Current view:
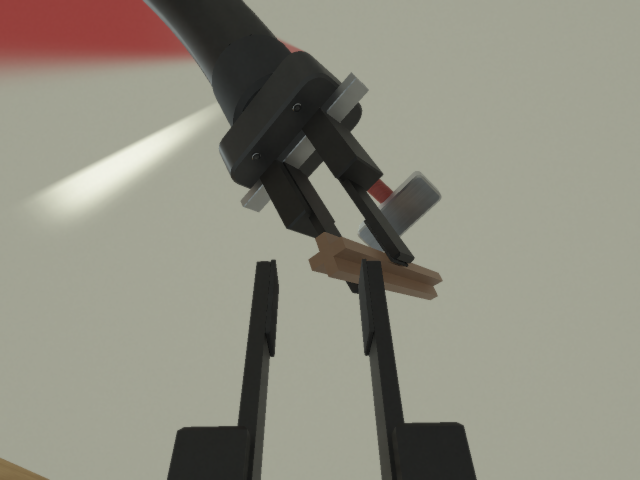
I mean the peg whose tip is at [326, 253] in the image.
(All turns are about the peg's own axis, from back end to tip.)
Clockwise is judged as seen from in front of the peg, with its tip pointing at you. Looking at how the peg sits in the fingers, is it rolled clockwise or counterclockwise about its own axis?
clockwise

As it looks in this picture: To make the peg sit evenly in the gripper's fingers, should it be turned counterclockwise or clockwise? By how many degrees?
10.0° counterclockwise
